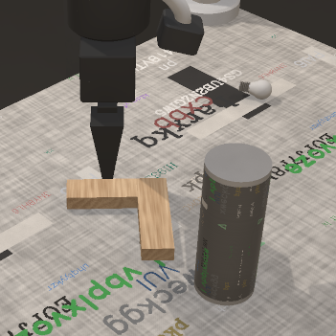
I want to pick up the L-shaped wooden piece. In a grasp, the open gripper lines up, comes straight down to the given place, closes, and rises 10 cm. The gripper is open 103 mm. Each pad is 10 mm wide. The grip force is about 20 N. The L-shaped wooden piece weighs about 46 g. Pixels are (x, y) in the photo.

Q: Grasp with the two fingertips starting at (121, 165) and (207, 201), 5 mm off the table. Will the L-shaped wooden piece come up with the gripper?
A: No.
